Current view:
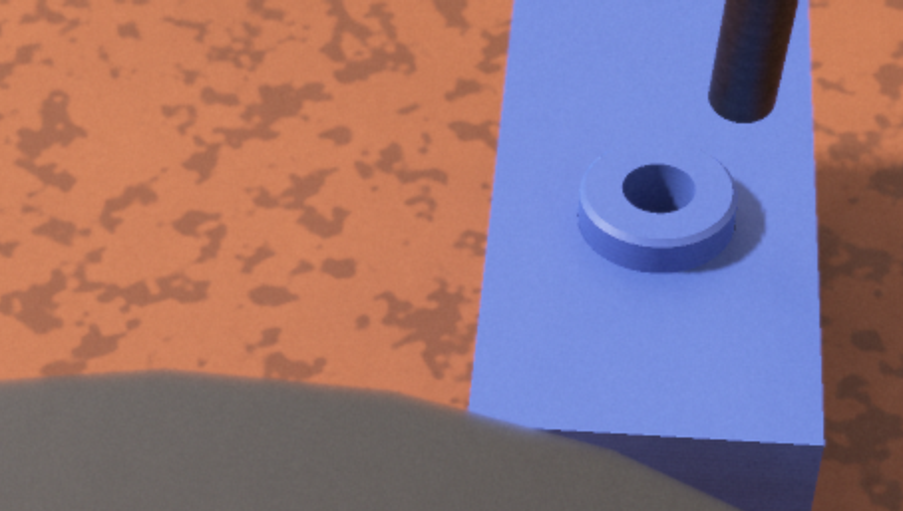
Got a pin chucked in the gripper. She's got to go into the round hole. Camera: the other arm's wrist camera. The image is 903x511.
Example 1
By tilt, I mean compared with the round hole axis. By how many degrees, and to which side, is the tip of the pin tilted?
3° to the left
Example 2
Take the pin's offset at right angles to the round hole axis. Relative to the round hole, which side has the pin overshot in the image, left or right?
Right
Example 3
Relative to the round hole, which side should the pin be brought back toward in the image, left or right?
Left
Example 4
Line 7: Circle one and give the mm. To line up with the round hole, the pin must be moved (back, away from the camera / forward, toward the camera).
Forward, toward the camera, 1.3 mm
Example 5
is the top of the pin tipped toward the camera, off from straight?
yes
